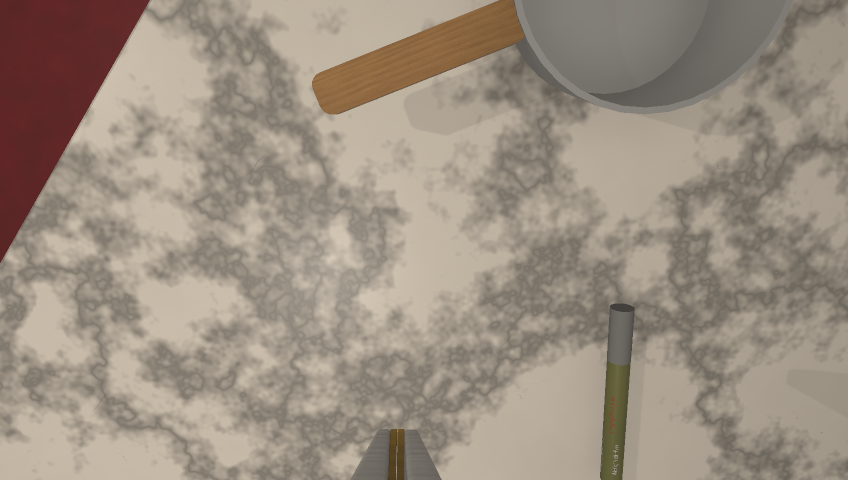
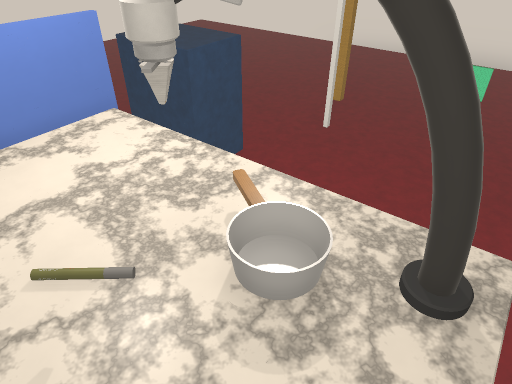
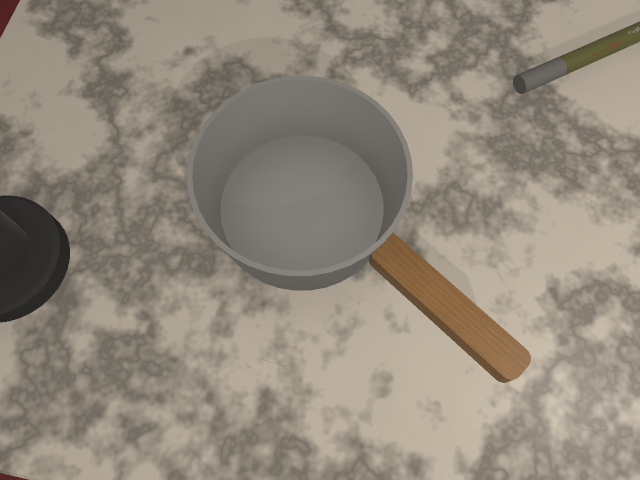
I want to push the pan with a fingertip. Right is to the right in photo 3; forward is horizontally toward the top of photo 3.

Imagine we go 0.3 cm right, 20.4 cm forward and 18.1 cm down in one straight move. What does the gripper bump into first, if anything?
Nothing
